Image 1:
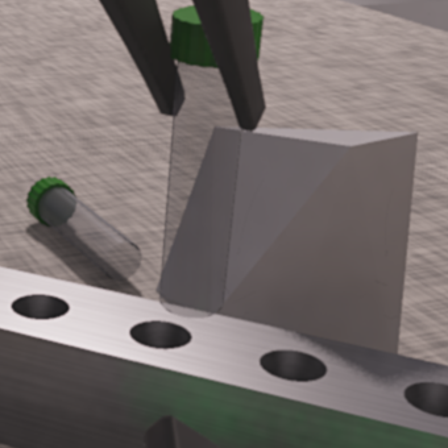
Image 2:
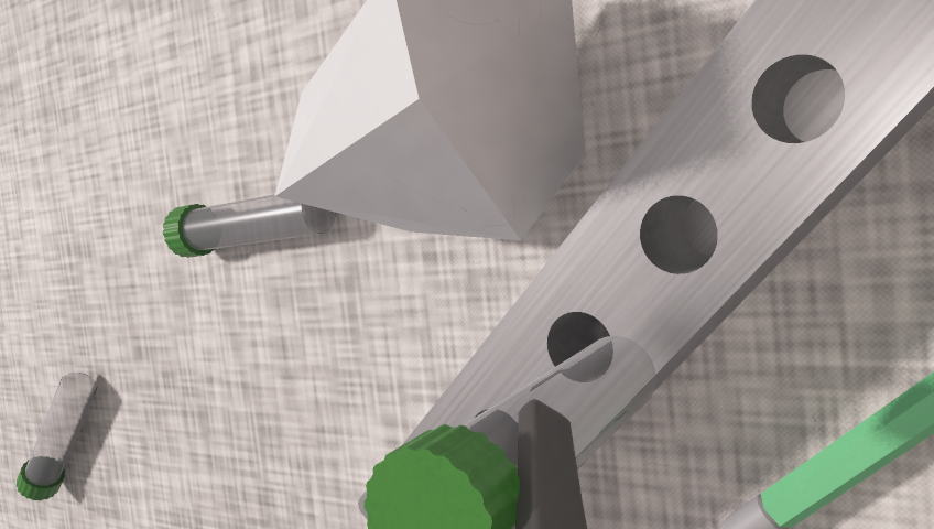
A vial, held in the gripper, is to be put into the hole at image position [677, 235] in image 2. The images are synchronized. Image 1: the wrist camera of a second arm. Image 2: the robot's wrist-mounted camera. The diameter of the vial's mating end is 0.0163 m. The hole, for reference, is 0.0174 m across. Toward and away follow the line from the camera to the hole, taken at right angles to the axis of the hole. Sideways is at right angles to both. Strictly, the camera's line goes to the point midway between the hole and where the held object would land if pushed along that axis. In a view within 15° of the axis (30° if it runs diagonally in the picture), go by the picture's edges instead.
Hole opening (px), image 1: (293,365)
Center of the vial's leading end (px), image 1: (190,304)
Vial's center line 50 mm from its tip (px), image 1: (208,116)
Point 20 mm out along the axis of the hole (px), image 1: (303,296)
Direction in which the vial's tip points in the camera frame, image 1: [0.01, 0.88, 0.47]
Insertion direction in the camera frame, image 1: [-0.01, 0.90, 0.43]
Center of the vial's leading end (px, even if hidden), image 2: (619,372)
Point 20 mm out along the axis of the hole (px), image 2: (646,243)
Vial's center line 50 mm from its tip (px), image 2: (510,457)
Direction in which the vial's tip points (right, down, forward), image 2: [0.51, -0.15, 0.85]
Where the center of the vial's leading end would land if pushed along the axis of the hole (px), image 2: (648,354)
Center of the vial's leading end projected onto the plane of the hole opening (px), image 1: (184,364)
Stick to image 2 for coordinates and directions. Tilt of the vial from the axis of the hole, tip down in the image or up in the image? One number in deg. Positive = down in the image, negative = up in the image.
-2
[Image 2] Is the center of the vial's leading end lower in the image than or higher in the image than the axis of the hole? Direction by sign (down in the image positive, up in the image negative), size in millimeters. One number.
21.4
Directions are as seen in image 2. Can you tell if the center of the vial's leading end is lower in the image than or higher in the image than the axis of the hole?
Lower
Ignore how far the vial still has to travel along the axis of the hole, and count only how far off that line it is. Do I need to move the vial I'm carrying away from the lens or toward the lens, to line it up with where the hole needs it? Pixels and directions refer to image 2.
I need to move it toward the lens.
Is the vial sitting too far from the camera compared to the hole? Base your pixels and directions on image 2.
Yes
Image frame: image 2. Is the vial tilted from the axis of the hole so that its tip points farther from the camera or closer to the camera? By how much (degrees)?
Farther, 1 degree
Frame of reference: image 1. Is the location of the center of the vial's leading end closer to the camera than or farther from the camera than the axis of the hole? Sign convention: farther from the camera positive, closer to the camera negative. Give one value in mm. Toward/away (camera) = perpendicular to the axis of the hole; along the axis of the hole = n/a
-7.4
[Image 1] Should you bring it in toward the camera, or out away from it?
Out away from it
